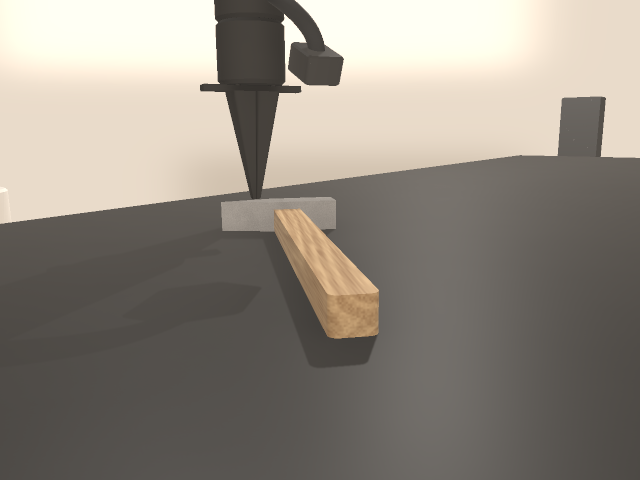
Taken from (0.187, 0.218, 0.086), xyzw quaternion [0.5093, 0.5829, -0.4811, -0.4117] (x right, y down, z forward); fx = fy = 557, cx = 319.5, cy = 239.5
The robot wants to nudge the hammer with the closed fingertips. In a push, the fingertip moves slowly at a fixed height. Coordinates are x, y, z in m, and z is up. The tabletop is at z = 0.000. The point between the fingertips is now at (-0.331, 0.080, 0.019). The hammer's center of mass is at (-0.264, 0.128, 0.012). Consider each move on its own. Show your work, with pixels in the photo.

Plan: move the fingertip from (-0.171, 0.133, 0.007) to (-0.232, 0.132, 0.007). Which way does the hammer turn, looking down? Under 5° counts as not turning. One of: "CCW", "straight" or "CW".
Center of mass: (291, 218)
Path: (272, 247) to (288, 230)
Looking along the push, its line passes 0.003 m right of the center of mass.
The fingertip meets that side 74° from head-on, so it slides along it, and the force ends up right of the center of mass.
That turns it counterclockwise.
Answer: CCW

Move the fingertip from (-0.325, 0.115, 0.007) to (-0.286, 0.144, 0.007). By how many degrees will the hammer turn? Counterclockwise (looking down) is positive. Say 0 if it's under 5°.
Center of mass: (291, 218)
Path: (290, 213) to (314, 220)
Looking along the push, its line passes 0.026 m left of the center of mass.
Pushing on the left turns it clockwise.
Answer: -13

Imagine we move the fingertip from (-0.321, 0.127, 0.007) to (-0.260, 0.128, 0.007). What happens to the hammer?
Center of mass: (291, 218)
Path: (301, 213) to (290, 225)
The line of the push goes through the center of mass.
That leaves almost no lever to turn it.
Answer: It slides along with almost no turn.
